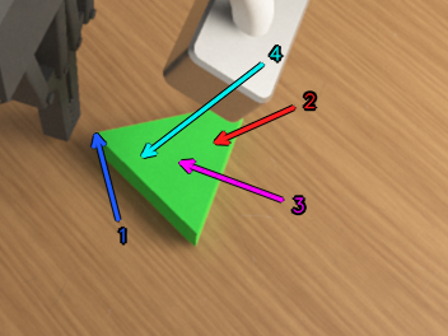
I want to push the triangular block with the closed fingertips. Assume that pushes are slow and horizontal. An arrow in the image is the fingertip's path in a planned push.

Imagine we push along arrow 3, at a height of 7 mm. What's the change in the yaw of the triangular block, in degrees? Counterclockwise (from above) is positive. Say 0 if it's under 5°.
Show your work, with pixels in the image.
The push goes from (281, 199) to (181, 162).
In the image, it goes mostly left.
The center of mass is at (178, 162).
The push's line passes through the center of mass.
Pushing left, through the center of mass, slides it with almost no turn.
Answer: 0
